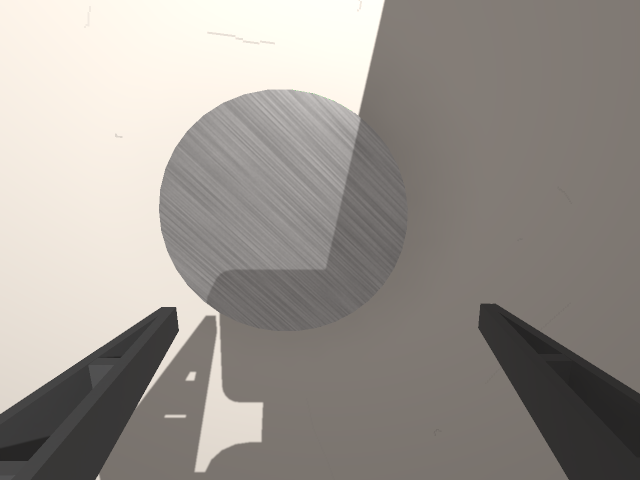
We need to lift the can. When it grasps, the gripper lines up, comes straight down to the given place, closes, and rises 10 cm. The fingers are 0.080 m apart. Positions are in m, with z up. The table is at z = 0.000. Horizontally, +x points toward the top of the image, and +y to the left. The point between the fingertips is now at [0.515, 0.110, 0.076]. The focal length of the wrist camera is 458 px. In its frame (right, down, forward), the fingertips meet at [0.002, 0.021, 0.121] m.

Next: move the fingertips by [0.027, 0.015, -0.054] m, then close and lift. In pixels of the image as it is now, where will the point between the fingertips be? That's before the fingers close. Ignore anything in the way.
[285, 181]

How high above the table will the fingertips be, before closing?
0.022 m

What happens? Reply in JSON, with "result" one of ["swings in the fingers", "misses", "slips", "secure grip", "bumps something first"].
{"result": "bumps something first"}
